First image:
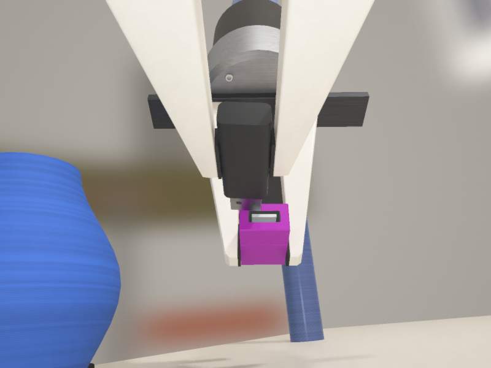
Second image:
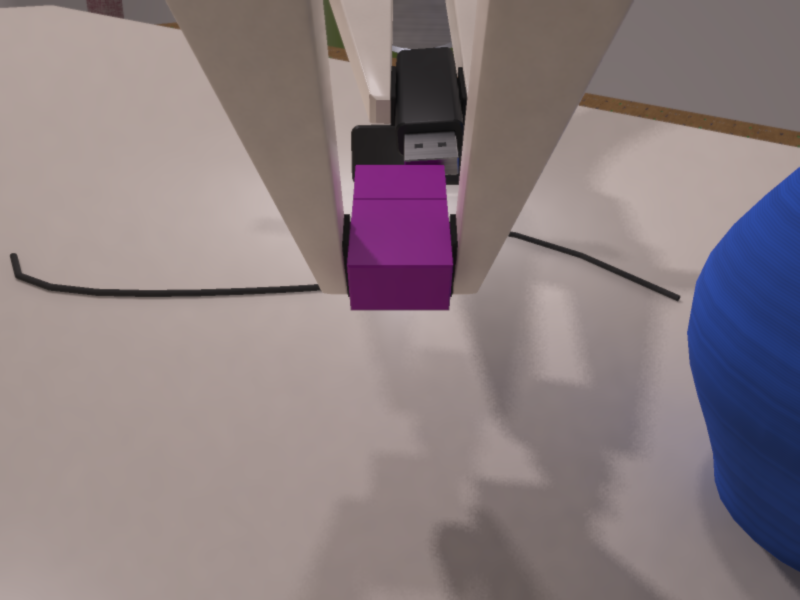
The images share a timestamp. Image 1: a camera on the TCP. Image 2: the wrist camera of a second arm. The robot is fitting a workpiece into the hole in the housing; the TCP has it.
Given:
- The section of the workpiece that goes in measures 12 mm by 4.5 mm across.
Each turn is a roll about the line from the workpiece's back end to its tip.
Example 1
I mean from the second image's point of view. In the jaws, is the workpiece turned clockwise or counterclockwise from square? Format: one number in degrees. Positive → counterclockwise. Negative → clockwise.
+5
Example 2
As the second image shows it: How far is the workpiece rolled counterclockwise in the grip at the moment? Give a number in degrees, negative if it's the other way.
+5
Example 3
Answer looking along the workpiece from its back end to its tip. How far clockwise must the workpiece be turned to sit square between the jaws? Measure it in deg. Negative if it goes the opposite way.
-5
